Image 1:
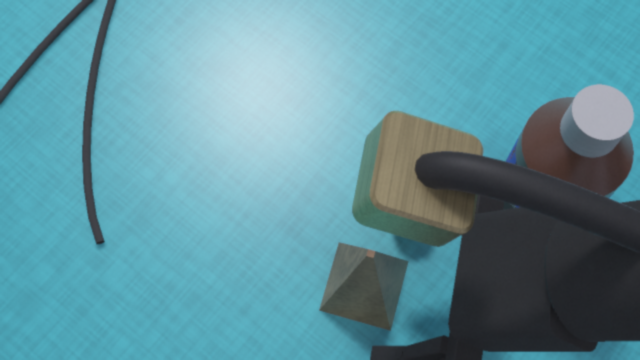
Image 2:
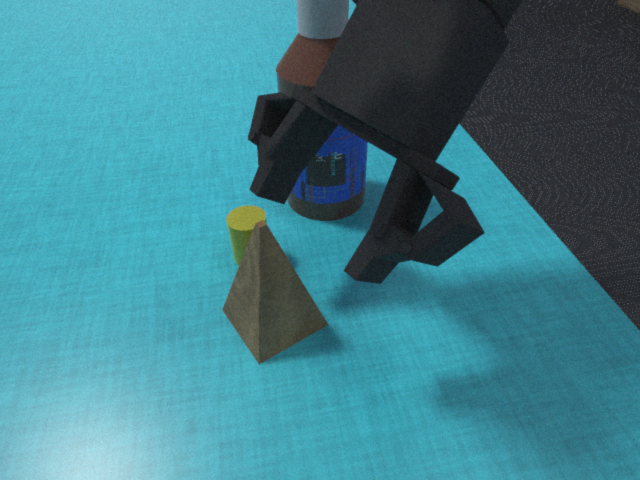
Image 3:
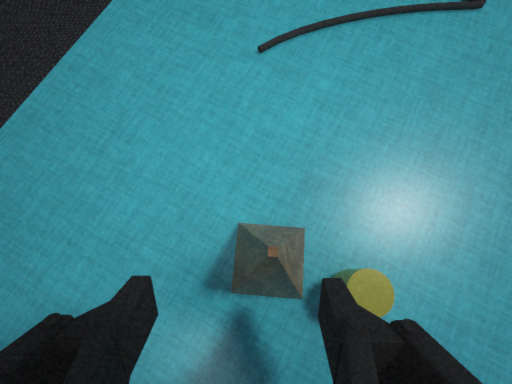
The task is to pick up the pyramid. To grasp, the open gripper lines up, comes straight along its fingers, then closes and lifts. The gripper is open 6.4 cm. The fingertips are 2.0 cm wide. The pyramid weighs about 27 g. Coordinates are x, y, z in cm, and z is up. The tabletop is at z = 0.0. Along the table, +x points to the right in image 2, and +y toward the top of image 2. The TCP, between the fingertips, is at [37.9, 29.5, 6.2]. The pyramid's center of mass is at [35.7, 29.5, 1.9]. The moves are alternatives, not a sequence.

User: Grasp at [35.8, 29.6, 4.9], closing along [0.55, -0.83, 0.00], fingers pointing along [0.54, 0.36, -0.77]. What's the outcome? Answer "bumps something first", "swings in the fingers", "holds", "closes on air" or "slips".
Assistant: holds

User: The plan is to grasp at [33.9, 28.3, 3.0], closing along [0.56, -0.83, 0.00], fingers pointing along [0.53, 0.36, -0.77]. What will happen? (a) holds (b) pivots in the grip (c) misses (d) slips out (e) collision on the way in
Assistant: c

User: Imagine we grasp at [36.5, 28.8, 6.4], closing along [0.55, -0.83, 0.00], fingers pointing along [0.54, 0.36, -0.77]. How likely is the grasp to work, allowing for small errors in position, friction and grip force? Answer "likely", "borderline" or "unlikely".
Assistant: borderline

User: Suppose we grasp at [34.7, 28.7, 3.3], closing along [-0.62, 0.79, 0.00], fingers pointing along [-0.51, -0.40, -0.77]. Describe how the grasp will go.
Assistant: A finger hits the bottle on the way in.

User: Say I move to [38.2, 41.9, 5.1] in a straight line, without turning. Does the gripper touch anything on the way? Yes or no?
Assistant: Yes
